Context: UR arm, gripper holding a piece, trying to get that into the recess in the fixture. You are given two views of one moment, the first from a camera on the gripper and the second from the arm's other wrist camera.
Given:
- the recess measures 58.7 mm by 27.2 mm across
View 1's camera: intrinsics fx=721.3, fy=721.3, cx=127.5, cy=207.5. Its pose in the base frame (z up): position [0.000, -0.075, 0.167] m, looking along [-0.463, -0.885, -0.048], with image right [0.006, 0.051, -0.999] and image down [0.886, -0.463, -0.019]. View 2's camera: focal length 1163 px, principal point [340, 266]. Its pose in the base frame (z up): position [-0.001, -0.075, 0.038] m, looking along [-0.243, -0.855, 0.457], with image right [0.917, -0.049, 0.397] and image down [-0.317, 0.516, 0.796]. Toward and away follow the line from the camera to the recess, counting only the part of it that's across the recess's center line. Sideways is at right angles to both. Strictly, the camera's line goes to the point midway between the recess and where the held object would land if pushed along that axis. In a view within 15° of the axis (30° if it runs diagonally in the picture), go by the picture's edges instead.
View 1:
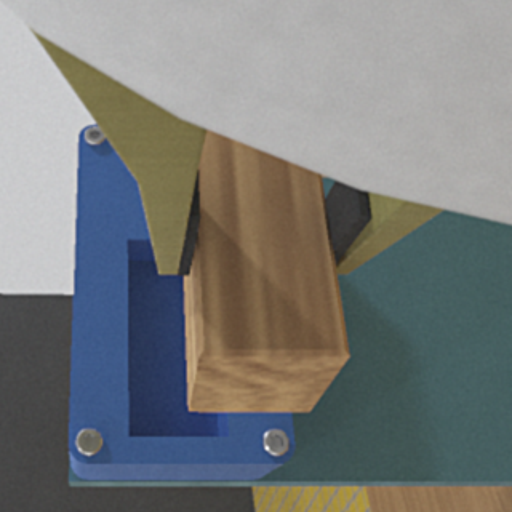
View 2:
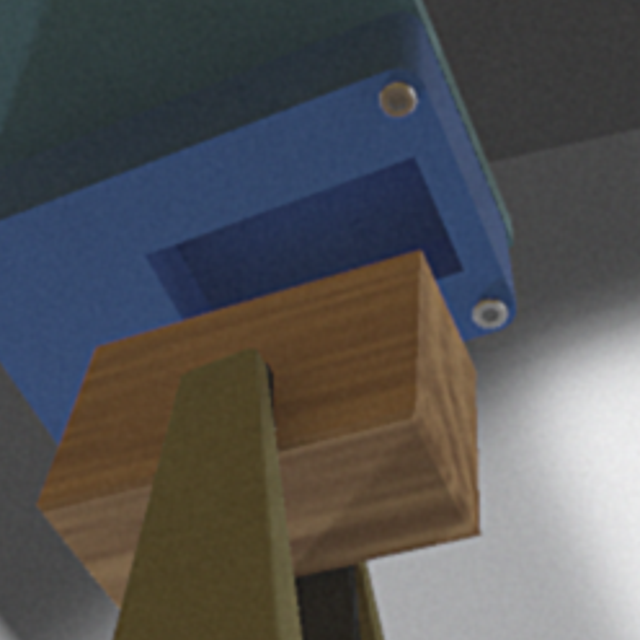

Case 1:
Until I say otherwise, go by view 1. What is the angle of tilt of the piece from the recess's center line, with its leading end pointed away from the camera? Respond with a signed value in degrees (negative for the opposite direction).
-1
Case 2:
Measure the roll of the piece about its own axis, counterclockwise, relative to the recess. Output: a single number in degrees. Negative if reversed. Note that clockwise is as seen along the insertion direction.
-1
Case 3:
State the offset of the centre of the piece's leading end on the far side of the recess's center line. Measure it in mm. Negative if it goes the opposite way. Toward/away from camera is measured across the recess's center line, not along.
-0.3
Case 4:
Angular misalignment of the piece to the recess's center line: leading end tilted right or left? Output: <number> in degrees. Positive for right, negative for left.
5
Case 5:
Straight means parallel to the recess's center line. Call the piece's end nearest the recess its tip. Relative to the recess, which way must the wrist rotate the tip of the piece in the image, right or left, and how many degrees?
Left, 5 degrees
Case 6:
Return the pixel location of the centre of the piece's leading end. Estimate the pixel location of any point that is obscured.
[238, 288]
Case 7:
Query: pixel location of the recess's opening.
[175, 331]
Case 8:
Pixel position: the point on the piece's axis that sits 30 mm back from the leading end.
[256, 224]
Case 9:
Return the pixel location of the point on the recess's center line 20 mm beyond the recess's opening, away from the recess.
[183, 308]
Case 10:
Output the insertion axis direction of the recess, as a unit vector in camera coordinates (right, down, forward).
[-0.05, 0.46, 0.88]
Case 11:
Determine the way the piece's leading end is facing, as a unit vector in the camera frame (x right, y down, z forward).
[0.02, 0.51, 0.86]
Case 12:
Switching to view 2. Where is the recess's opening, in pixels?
[303, 263]
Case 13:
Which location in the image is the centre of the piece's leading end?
[284, 355]
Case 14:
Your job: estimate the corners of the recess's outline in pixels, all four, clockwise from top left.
[144, 255], [414, 156], [464, 270], [205, 358]
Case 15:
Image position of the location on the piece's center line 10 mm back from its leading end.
[277, 396]
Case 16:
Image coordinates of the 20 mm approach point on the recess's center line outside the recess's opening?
[295, 318]
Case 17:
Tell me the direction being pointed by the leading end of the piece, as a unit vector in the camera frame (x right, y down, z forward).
[0.07, -0.59, 0.81]
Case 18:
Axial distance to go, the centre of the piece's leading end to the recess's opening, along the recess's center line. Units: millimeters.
46.6 mm
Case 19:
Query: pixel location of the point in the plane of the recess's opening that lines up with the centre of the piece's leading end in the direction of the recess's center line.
[306, 217]
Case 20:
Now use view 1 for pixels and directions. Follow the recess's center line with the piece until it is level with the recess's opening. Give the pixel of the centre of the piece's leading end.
[208, 348]
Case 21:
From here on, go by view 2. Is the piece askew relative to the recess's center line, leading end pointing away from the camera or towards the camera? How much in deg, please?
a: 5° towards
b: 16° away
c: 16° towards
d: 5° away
a
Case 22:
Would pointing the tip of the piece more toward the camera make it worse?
Yes
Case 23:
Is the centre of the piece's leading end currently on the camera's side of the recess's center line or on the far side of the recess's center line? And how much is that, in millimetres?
Camera's side, 10.5 mm
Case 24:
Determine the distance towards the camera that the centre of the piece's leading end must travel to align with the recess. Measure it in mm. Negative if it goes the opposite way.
-10.5
